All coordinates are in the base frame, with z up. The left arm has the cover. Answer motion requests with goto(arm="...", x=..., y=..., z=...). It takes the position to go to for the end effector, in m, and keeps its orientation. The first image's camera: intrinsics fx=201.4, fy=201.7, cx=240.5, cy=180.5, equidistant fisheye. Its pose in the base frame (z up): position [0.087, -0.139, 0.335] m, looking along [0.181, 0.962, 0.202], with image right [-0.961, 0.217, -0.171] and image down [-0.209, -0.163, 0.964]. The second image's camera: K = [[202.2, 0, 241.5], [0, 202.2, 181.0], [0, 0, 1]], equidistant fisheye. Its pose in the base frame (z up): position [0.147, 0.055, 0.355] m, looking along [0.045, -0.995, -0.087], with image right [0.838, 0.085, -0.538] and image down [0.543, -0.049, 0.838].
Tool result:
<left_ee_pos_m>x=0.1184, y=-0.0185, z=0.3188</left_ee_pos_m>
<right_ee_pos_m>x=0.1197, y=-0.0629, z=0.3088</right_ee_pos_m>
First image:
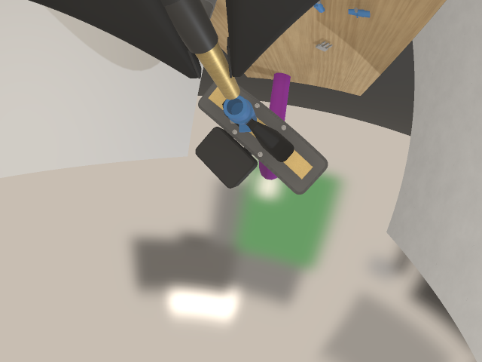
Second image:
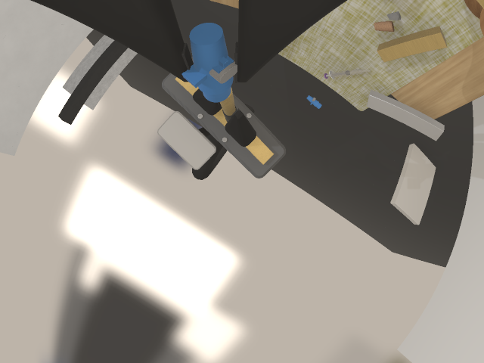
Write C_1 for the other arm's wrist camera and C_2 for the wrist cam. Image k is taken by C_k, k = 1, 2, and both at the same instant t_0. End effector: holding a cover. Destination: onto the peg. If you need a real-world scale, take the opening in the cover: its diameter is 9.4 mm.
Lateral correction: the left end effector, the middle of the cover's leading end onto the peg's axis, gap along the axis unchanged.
goto(arm="left", x=0.1186, y=-0.0178, z=0.3150)
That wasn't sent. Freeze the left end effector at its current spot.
goto(arm="left", x=0.1184, y=-0.0185, z=0.3188)
